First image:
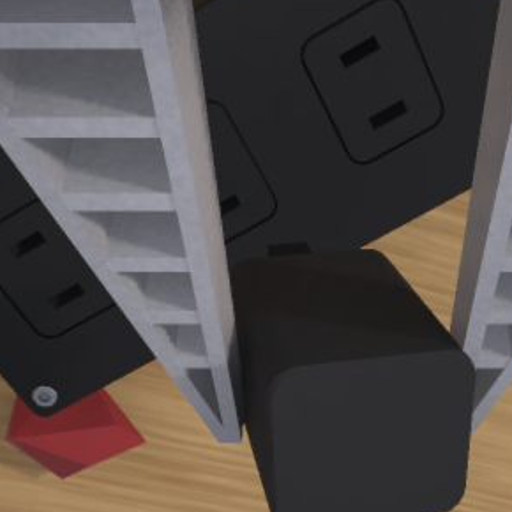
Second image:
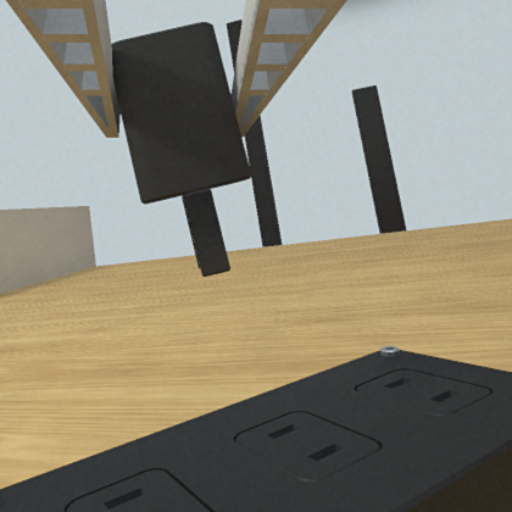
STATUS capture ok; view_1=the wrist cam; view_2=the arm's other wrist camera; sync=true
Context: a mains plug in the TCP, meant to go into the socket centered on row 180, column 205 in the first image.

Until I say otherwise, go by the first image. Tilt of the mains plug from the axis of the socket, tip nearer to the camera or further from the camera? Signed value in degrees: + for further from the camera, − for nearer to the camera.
1

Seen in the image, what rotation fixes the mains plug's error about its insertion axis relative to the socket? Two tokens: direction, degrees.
anticlockwise 27

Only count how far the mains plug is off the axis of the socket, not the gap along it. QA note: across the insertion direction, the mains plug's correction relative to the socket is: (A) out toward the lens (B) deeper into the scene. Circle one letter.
A

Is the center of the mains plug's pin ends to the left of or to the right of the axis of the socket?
Right

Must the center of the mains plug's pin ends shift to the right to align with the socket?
No

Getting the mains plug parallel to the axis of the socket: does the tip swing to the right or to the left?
Right
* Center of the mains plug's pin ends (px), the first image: [287, 283]
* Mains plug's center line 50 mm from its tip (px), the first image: [364, 432]
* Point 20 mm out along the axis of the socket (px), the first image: [207, 215]
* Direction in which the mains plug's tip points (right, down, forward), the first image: [-0.23, -0.53, 0.82]
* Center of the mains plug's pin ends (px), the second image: [213, 269]
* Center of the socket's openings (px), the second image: [303, 441]
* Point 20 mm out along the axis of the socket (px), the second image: [286, 340]
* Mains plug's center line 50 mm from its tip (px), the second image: [164, 63]
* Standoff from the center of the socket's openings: 36 mm
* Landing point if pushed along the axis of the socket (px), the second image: [238, 435]
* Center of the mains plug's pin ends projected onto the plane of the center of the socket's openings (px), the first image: [271, 212]
